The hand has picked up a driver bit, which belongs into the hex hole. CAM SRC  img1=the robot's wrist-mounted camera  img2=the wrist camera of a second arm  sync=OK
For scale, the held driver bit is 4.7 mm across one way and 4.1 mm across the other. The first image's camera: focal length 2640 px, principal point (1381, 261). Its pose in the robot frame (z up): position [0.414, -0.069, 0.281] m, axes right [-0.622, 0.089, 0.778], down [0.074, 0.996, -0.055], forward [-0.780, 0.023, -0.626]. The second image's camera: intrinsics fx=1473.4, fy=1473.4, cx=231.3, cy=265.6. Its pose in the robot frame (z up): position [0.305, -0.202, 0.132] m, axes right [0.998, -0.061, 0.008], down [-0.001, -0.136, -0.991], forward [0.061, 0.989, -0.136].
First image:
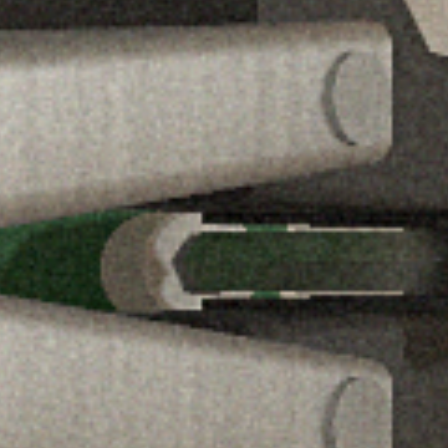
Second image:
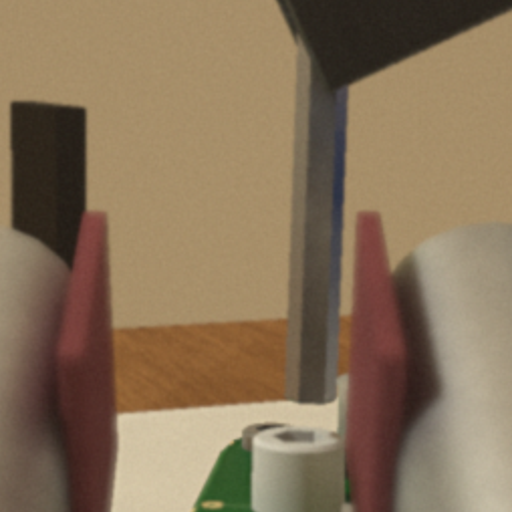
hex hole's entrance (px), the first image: (204, 265)
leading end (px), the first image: (214, 261)
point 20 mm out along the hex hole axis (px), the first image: (355, 248)
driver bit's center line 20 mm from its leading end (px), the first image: (361, 261)
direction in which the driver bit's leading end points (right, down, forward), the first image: [-0.76, 0.00, 0.65]
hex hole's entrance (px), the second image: (298, 436)
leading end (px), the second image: (310, 401)
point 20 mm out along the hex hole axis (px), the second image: (302, 217)
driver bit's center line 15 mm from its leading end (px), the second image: (316, 235)
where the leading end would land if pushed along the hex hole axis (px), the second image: (309, 436)
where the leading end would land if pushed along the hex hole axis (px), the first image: (190, 263)

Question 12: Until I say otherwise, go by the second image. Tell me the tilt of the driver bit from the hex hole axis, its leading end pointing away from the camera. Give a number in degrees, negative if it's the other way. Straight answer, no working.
-3

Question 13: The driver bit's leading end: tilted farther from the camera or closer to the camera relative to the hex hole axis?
closer

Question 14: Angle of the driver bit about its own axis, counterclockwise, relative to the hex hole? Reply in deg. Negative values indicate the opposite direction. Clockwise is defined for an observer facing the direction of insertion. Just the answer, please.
6

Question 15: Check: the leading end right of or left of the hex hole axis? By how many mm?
1.0 mm right

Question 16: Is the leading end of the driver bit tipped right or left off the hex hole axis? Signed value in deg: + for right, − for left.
-1

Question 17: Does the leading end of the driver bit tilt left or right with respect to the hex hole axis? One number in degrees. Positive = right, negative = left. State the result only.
-1

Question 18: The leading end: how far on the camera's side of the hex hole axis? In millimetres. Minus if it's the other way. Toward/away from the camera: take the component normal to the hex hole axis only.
0.1

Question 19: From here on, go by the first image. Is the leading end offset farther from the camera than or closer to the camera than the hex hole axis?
closer

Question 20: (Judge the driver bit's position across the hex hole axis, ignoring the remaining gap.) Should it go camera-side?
No.

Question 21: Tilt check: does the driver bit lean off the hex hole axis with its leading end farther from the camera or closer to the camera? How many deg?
2° farther
